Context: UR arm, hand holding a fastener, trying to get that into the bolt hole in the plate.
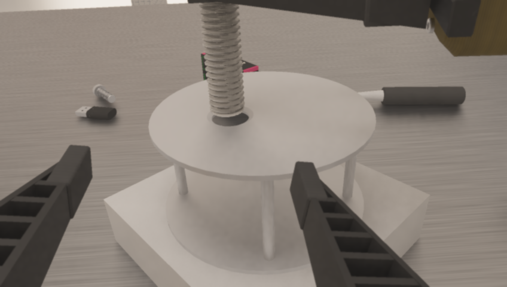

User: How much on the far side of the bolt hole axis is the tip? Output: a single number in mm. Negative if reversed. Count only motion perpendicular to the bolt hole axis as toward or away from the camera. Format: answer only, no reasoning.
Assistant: 0
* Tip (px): (227, 109)
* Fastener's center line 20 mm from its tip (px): (223, 66)
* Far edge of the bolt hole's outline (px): (229, 107)
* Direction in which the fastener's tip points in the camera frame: [0.04, 0.86, 0.51]
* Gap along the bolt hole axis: 3 mm
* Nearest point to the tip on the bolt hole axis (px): (229, 109)
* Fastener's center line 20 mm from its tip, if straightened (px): (224, 66)
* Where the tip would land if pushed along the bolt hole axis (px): (227, 115)
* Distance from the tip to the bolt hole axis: 1 mm
